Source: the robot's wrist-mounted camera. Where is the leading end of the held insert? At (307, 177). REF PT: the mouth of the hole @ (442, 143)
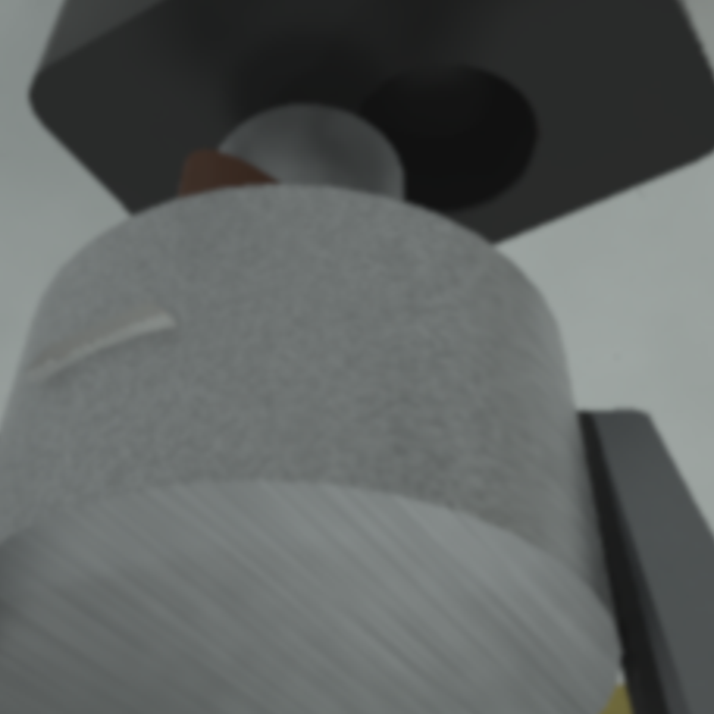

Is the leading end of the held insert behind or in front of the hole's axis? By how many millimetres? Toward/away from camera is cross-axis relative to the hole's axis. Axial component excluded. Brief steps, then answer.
Tip at (307, 177), hole at (442, 143)
Gap along the axis ≈ 8.2 mm
Pushed straight in, it lands at (309, 138)
Its miss has a component of 7.3 px toward the viewer
Scale that way ≈ 5.68 px/mm
Offset = 7.3 / 5.68 = 1.3 mm
Answer: 1.3 mm in front

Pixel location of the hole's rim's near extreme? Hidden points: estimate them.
(445, 66)

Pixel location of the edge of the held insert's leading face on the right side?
(397, 175)

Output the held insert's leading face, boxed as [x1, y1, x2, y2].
[217, 105, 396, 242]

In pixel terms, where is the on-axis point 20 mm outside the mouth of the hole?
(452, 242)

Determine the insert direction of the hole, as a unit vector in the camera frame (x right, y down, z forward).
[0.03, -0.65, 0.76]

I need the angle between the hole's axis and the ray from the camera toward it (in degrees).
38

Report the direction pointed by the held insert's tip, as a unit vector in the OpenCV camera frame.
[0.03, -0.65, 0.76]

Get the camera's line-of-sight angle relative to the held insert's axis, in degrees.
40

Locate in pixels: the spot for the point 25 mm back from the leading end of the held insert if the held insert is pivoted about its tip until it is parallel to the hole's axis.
(299, 315)

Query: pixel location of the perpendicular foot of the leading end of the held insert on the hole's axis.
(446, 181)
